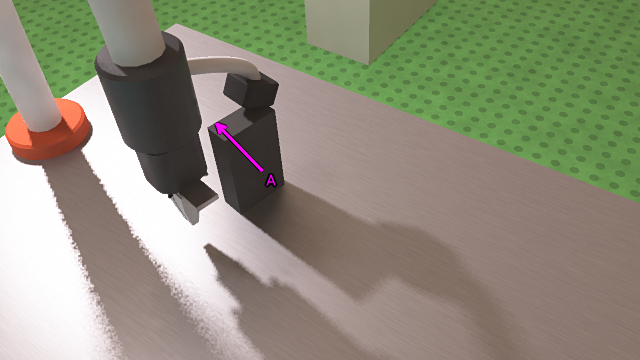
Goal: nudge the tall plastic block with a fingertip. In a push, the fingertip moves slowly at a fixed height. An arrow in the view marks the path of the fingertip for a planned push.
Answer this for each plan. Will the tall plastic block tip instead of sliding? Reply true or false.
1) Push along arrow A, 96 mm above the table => true
